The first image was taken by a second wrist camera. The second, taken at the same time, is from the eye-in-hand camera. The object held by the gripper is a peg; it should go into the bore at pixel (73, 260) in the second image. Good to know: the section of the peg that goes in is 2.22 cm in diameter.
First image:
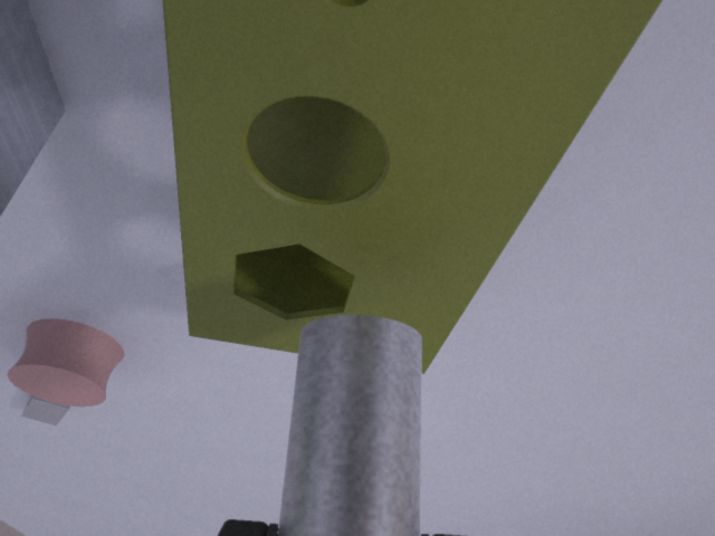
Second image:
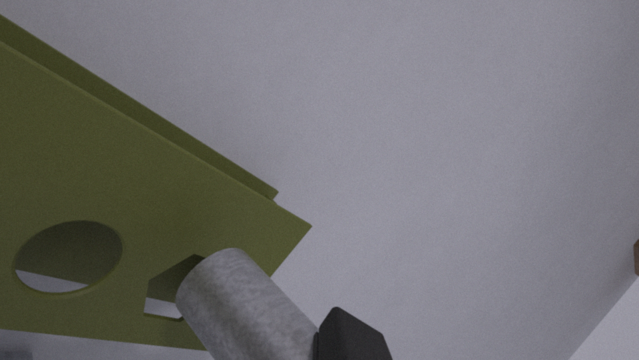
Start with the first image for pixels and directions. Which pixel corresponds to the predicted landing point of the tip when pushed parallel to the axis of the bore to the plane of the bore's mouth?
(366, 272)

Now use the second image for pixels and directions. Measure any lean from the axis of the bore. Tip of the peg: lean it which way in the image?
Right

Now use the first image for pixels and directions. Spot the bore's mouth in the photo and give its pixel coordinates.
(315, 158)

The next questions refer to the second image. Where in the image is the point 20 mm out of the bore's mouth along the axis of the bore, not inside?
(89, 320)

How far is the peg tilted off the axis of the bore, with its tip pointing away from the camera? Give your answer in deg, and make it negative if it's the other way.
-6

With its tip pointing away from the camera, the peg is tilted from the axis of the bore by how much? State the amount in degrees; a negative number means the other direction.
-6

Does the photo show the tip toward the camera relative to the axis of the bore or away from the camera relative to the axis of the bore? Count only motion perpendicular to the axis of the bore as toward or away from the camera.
away

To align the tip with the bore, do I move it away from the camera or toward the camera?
toward

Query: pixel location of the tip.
(214, 281)

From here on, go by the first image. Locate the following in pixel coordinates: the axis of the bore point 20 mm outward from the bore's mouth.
(297, 256)

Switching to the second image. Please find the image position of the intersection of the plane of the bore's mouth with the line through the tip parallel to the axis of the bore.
(193, 246)

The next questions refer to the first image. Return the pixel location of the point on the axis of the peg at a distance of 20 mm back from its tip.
(354, 451)

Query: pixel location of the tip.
(361, 338)

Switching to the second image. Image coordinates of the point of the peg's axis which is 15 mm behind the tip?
(247, 320)
